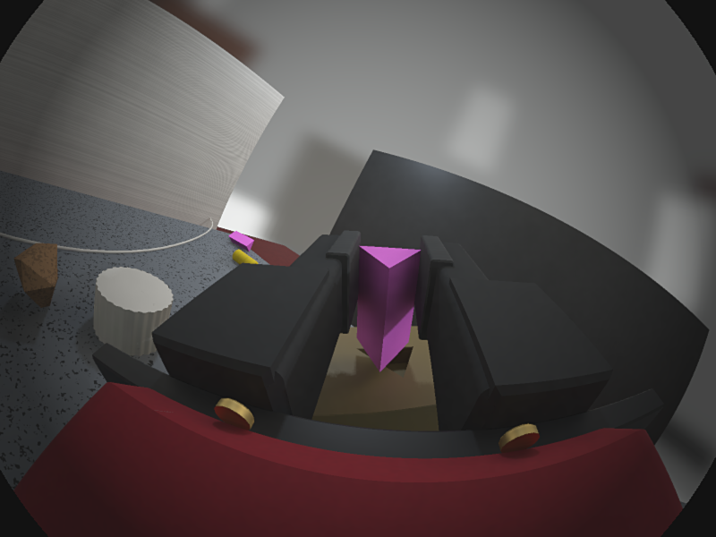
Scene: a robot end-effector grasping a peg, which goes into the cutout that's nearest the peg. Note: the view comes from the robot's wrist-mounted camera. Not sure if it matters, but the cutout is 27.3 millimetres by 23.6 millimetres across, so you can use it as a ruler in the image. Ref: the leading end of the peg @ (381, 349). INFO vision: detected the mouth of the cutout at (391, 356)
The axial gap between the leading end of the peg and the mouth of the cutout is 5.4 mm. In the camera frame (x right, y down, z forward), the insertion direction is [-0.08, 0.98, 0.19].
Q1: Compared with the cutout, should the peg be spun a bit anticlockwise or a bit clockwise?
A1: anticlockwise

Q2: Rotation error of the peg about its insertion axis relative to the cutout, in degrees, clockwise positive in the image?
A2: +17

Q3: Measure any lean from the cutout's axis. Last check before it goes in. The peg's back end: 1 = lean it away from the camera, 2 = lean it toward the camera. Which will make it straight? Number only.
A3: 1

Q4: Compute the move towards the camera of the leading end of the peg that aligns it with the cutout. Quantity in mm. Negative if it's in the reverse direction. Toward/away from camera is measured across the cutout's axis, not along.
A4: -4.9

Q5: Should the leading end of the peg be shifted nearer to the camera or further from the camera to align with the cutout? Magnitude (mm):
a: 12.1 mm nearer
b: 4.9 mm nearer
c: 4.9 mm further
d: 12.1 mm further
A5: c

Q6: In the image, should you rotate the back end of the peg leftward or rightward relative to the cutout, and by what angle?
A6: Rightward, 2°

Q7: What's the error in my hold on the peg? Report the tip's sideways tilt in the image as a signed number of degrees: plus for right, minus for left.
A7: 2°

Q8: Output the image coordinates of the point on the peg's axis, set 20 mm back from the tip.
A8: (385, 308)

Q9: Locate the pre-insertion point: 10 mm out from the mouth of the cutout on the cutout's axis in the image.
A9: (394, 336)

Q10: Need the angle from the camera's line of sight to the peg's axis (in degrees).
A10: 50

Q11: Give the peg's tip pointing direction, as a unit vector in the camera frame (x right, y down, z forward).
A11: [-0.02, 0.93, 0.37]

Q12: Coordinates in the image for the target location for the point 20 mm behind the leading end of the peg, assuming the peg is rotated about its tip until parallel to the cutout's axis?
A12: (388, 303)

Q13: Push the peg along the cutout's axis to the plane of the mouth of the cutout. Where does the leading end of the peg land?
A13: (380, 361)
